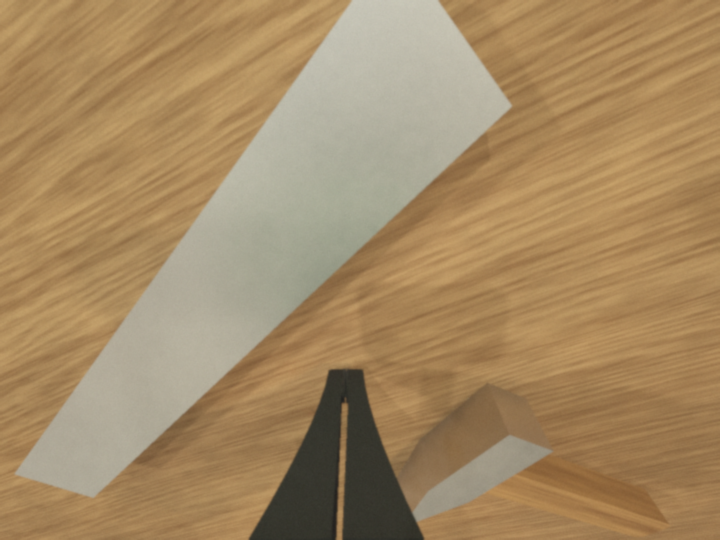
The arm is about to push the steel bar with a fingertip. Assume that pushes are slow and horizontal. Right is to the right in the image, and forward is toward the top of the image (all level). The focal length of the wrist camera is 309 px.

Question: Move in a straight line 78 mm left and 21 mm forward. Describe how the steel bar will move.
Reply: It slides along with almost no turn.
